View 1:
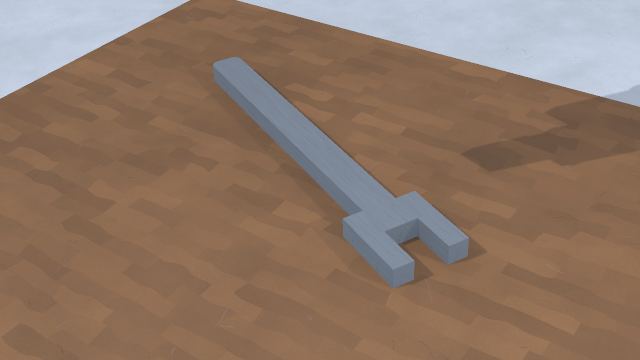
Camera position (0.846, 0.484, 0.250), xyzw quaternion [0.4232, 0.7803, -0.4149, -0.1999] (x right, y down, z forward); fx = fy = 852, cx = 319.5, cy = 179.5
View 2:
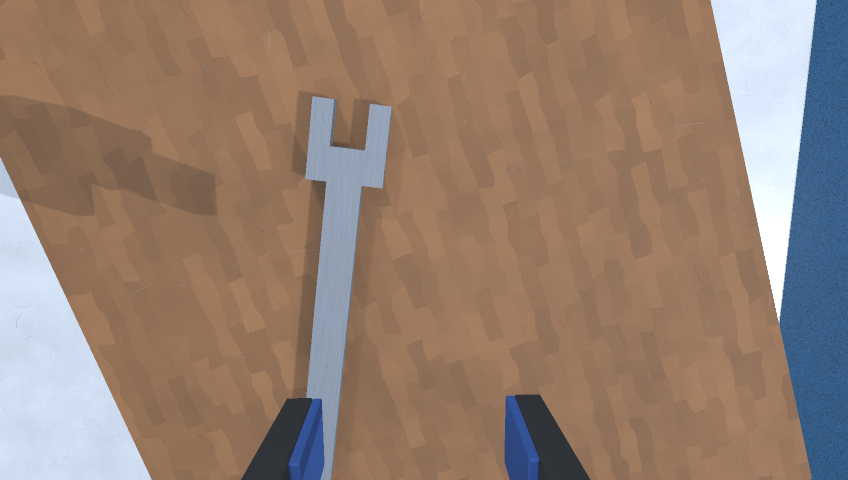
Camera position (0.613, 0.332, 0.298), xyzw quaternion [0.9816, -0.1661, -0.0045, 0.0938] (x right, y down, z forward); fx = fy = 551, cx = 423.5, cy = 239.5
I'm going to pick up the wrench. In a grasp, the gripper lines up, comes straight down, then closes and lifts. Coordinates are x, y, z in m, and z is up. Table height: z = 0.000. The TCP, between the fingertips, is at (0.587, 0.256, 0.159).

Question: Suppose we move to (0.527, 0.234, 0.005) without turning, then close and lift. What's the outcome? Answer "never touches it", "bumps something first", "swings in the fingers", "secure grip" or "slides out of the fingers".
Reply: secure grip

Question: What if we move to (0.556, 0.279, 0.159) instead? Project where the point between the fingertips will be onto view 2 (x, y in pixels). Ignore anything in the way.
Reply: (276, 394)

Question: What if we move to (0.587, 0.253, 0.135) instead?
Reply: (417, 400)

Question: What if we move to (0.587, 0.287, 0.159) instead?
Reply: (375, 329)

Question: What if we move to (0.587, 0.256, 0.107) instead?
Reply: (413, 357)

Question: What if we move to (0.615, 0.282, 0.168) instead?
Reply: (486, 325)

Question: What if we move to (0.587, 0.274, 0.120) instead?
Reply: (396, 325)
